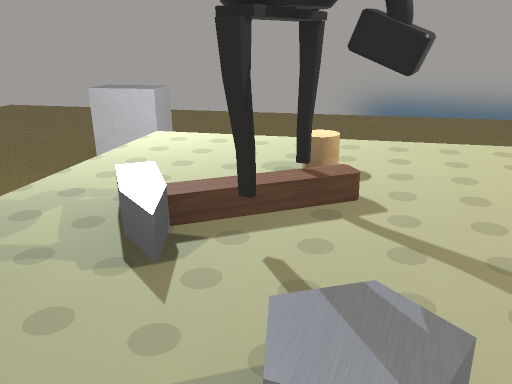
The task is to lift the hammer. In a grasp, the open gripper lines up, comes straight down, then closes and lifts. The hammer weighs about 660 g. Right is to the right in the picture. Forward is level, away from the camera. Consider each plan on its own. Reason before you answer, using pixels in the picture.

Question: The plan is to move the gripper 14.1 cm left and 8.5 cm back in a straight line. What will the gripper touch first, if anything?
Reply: Path of the gripper's tip: (278, 177) to (14, 228)
Height above the table: 2.7 cm to 2.7 cm
After 5.4 cm, a finger hits the hammer at (154, 209).
Answer: The hammer

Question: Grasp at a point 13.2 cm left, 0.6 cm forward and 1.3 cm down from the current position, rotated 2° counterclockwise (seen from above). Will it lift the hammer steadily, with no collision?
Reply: Open fingertips: (46, 213) and (132, 179)
Their height above the table: 1.4 cm
Way in: clear.
The fingers overlap it by 1.6 cm from their tips.
They only catch its edge, so the first finger pushes it aside.
Answer: No

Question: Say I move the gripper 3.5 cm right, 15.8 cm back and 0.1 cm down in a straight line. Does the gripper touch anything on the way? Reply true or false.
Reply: Path of the gripper's tip: (278, 177) to (394, 304)
Height above the table: 2.7 cm to 2.6 cm
After 11.5 cm, a finger hits the pentagonal steel block at (314, 290).
Answer: true
